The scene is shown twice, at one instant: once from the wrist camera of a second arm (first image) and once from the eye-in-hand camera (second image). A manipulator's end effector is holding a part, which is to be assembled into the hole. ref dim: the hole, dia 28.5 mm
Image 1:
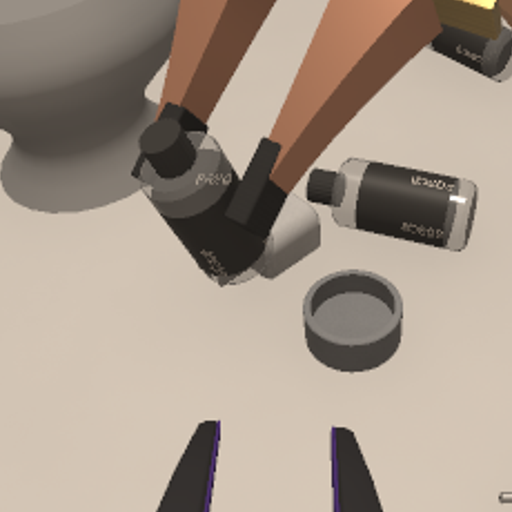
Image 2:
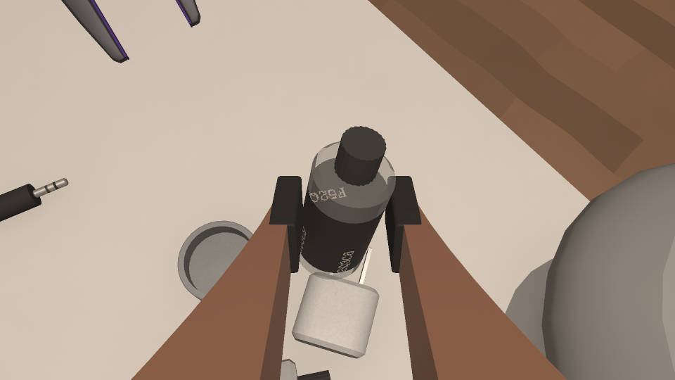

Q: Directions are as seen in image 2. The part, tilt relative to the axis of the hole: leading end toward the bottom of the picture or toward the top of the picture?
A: down
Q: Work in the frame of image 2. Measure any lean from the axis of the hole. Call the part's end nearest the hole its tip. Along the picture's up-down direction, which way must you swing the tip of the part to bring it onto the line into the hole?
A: Upward
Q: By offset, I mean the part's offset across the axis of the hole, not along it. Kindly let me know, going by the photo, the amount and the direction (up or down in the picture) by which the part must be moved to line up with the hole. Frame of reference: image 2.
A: Down, 3.1 mm
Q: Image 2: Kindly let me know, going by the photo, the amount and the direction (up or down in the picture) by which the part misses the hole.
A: Up, 3.1 mm
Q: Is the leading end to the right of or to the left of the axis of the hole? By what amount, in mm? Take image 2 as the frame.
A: 43.7 mm right
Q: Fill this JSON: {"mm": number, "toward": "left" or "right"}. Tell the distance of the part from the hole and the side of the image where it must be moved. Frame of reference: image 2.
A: {"mm": 43.7, "toward": "left"}
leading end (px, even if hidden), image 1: (239, 254)
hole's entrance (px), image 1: (352, 305)
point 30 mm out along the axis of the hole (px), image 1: (351, 240)
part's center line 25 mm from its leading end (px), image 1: (211, 213)
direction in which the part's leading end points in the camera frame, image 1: [0.36, 0.52, 0.77]
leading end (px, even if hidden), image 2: (328, 251)
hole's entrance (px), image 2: (219, 260)
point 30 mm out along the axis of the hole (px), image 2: (205, 240)
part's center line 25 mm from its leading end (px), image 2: (339, 216)
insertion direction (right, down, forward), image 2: [-0.07, 0.35, 0.93]
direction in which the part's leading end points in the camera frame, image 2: [-0.18, 0.59, 0.79]
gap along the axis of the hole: 5.8 mm
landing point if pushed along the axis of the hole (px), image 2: (328, 254)
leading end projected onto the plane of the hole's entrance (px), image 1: (241, 266)
